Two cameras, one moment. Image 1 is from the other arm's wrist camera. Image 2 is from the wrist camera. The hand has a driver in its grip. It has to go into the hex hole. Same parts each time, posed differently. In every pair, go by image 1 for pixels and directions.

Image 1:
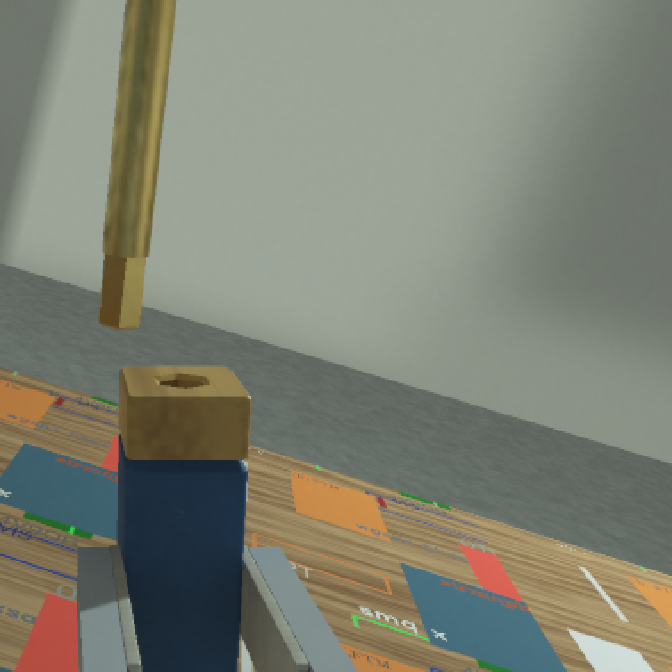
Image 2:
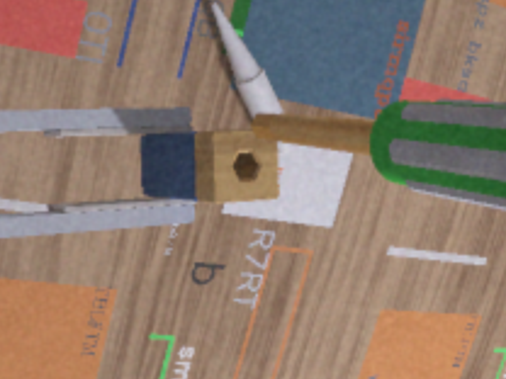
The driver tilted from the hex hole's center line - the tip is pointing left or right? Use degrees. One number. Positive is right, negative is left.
-4.9
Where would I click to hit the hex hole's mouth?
(181, 380)

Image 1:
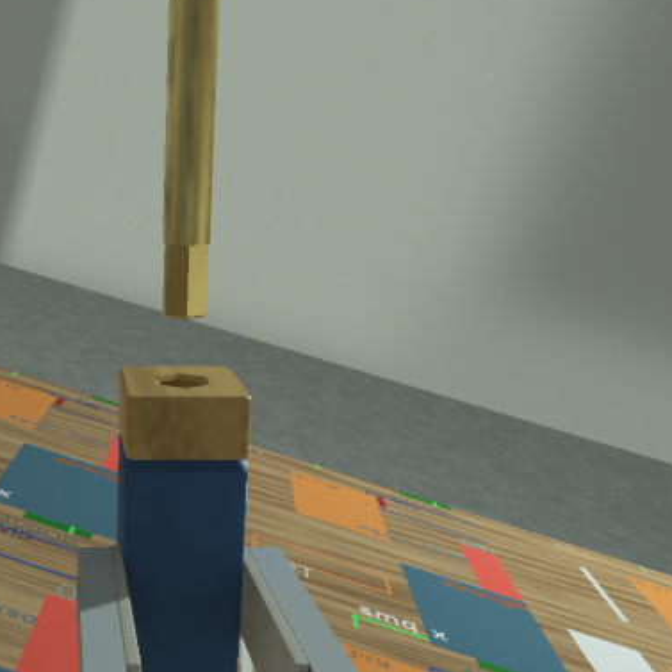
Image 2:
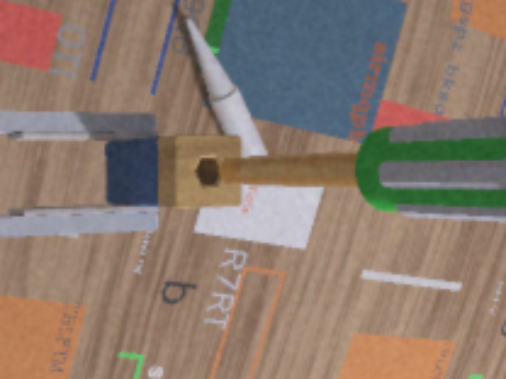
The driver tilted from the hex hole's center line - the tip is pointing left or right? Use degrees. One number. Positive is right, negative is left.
0.0
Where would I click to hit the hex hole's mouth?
(181, 380)
